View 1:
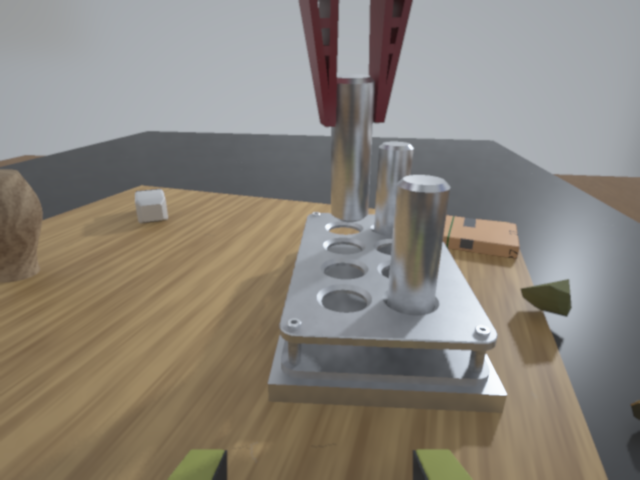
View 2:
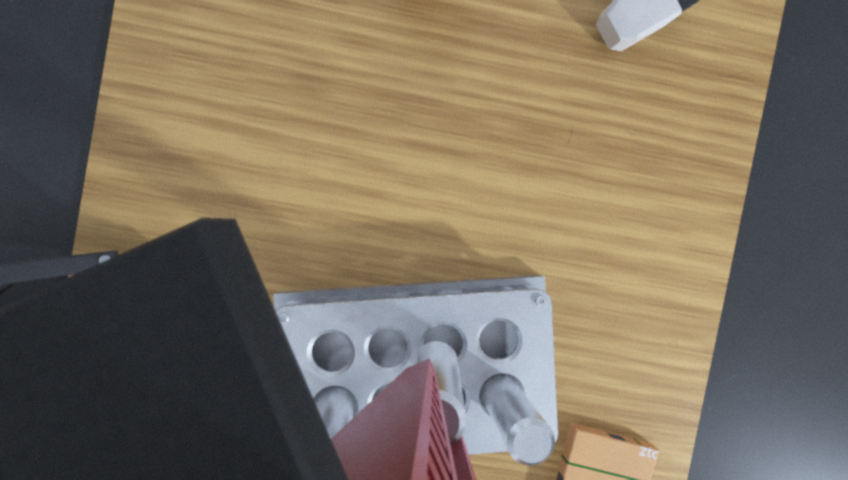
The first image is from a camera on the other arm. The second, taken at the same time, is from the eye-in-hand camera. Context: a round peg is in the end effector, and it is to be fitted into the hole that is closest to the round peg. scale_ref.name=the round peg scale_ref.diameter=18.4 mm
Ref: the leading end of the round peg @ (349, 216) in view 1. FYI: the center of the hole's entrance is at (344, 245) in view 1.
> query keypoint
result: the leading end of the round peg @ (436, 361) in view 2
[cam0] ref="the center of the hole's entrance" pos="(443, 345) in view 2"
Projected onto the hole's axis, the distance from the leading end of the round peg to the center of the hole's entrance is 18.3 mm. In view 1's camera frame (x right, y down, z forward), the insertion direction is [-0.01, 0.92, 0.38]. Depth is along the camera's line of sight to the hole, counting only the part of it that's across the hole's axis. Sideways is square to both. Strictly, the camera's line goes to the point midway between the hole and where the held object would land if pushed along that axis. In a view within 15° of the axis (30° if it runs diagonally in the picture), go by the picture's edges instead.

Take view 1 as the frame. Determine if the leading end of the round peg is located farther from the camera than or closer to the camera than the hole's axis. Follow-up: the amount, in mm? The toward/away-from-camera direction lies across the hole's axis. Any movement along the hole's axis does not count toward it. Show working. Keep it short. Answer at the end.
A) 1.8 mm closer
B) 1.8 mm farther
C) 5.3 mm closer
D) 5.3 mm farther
View 1: tip at (349, 216), hole at (344, 245)
View 2: tip at (436, 361), hole at (443, 345)
Let g be the gap along the axis, d the offset away from view 1's camera, and s the offset to the right in view 1
s ≈ 2.0 mm
In view 1 it looks 14.7 mm out along the axis: 0.92 g + 0.4 d = 14.7
In view 2 it looks -5.7 mm across the axis (right is positive): 0.94 d - 0.35 s = -5.7
Solving: g = 18.3 mm, d = -5.3 mm
So: C
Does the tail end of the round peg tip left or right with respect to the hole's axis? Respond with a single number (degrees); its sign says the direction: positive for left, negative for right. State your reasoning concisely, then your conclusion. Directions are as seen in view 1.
Tip at (349, 216)
50 mm back along its center line: (352, 111)
If it were straight, that would be at (353, 110)
The difference has a component of 1.4 px left
At about 2.27 px/mm, that's 1.4 / 2.27 = 0.6 mm
Its tail end leans asin(0.6 / 50) = 1° that way, so its tip points right
So: 1
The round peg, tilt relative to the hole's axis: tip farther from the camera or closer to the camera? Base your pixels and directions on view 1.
Farther
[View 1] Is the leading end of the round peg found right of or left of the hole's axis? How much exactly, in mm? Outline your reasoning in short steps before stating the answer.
Tip at (349, 216), hole at (344, 245)
Gap along the axis ≈ 18.3 mm
Pushed straight in, it lands at (348, 249)
Its miss has a component of 3.9 px right
Scale that way ≈ 1.93 px/mm
Offset = 3.9 / 1.93 = 2.0 mm
So: Right, 2.0 mm
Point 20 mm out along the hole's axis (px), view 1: (345, 209)
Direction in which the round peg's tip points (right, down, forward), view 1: [0.01, 0.88, 0.47]
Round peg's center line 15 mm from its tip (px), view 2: (436, 371)
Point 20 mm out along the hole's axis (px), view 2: (448, 357)
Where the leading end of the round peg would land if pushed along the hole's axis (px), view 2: (432, 349)
